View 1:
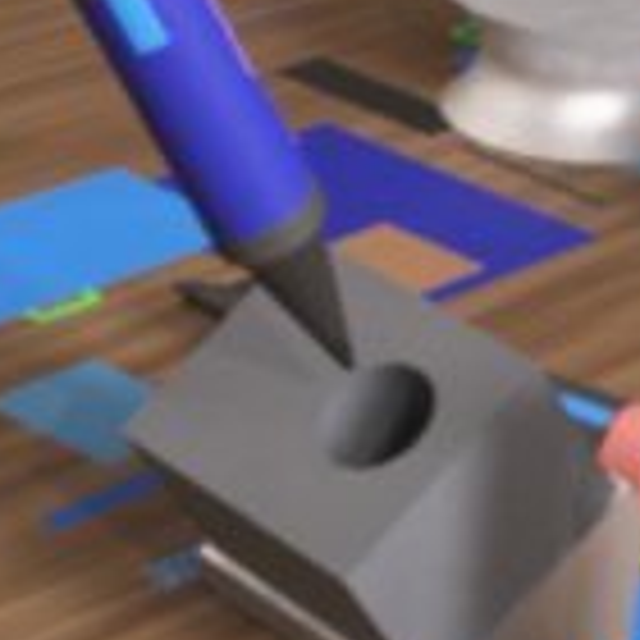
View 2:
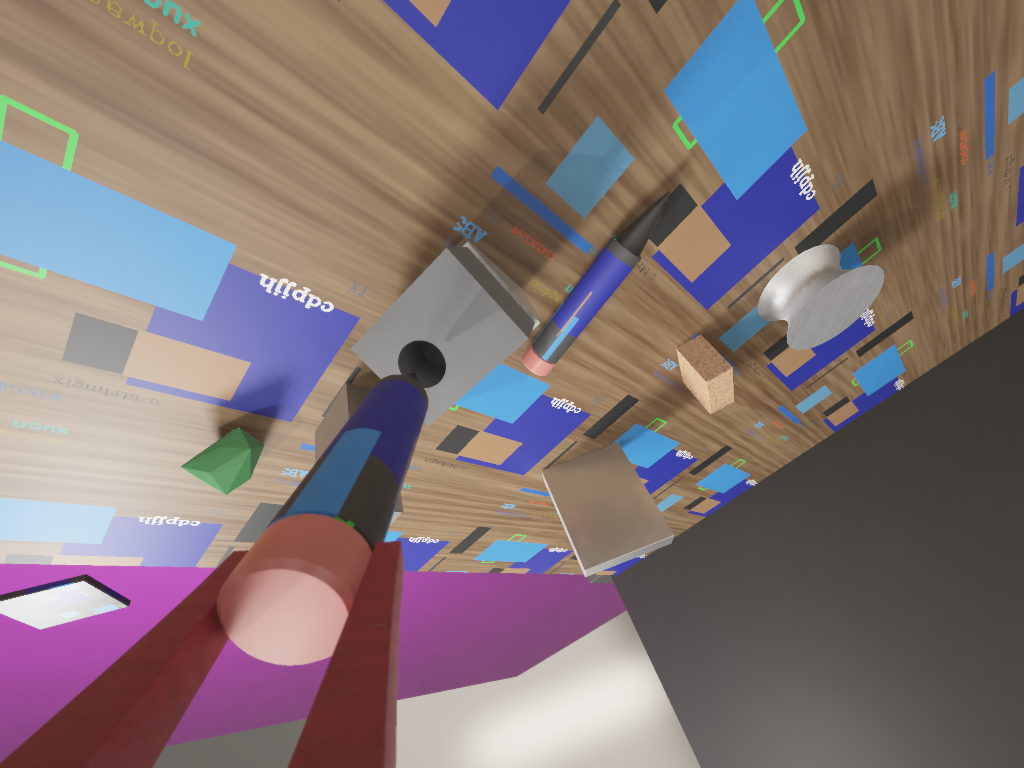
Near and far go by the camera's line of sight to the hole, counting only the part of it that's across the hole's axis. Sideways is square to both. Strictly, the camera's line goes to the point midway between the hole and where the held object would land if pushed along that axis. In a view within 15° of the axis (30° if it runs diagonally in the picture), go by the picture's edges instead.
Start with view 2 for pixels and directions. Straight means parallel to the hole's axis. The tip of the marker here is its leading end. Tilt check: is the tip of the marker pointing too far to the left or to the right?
left
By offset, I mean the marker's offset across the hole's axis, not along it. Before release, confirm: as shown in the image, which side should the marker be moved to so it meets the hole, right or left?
Left
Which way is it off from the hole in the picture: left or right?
Right
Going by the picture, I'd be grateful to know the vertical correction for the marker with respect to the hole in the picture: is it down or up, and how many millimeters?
Up, 0.7 mm
